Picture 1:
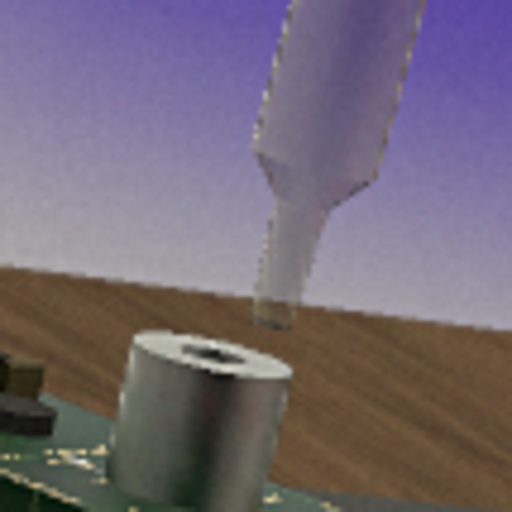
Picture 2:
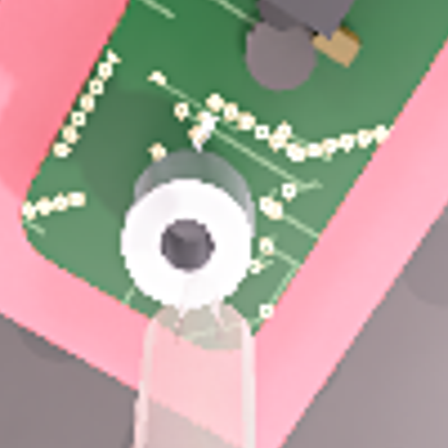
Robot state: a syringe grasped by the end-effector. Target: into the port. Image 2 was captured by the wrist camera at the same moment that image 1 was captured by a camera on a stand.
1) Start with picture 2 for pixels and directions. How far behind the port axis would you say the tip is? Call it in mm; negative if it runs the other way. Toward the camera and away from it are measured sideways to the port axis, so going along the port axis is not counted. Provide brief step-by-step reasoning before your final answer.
Picture 2: tip at [200, 291], port at [187, 245]
Picture 1: tip at [268, 324], port at [213, 355]
Let g be the gap along the axis, d the offset away from picture 2's camera, and s the offset to the right in picture 2
s ≈ 1.7 mm
In picture 2 it looks 3.8 mm out along the axis: 0.32 g + 0.95 d - 0.02 s = 3.8
In picture 1 it looks 3.0 mm out along the axis: 0.98 g - 0.05 d + 0.17 s = 3.0
Solving: g = 2.9 mm, d = 3.1 mm
Final answer: 3.1
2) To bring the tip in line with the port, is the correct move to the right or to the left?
Left
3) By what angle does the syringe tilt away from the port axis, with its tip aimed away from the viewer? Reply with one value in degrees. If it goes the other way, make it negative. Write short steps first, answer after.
If it were straight, the syringe would be seen about 20° from end-on
It's seen about 22° from end-on
Its back end leans 22 - 20 = 2° away from the viewer, so its tip points toward the viewer
Final answer: -2
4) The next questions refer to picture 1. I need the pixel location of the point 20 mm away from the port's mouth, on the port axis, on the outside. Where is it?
[273, 87]
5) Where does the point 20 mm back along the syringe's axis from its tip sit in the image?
[342, 60]
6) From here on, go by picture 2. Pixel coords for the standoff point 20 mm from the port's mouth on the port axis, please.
[176, 325]
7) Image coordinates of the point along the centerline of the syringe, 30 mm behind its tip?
[194, 446]
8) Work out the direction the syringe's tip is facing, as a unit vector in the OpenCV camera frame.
[0.00, -0.58, 0.82]
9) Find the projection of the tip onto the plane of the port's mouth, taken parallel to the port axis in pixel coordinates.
[201, 280]
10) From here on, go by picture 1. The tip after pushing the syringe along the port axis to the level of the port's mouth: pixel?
[260, 363]
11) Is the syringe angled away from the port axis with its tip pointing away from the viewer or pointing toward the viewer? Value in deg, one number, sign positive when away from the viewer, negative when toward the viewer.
-1
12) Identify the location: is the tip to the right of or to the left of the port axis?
Right
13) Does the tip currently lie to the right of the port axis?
Yes
